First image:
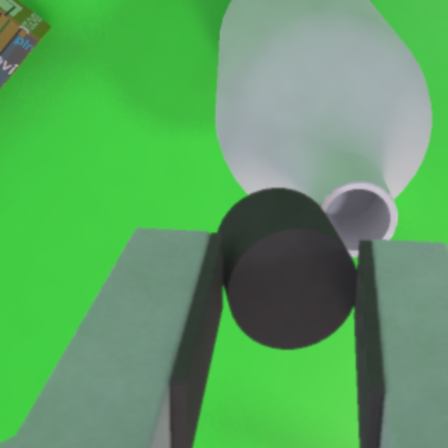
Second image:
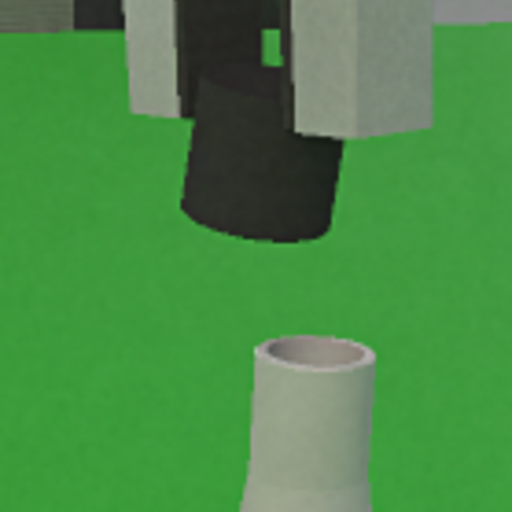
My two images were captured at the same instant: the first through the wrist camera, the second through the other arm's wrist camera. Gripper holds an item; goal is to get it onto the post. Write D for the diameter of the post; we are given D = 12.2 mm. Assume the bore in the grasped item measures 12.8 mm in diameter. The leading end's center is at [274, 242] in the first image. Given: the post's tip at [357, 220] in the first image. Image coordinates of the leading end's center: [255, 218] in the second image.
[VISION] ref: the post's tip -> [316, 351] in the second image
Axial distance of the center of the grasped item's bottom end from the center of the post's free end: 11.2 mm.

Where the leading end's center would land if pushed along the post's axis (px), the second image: [249, 319]
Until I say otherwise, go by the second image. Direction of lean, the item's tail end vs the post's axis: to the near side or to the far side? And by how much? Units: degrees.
Near side, 3.9 degrees
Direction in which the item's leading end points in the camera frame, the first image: [-0.22, -0.32, 0.92]
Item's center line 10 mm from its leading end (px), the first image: [287, 273]
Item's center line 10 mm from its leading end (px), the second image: [269, 128]
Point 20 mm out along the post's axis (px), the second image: [327, 160]
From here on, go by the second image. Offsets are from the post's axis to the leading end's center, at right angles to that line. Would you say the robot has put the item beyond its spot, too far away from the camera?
Yes
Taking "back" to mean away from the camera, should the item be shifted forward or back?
forward
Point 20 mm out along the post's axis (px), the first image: [377, 282]
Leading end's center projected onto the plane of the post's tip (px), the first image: [270, 210]
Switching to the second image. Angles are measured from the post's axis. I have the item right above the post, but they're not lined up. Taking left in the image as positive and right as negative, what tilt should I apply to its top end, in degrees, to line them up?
5.9°
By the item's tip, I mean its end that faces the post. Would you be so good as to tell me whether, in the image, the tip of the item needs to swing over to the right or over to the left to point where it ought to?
It needs to swing 5.9° over to the right.
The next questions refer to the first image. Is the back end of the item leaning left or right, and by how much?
Right, 7.0°
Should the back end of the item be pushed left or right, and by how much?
Left, 7.0°
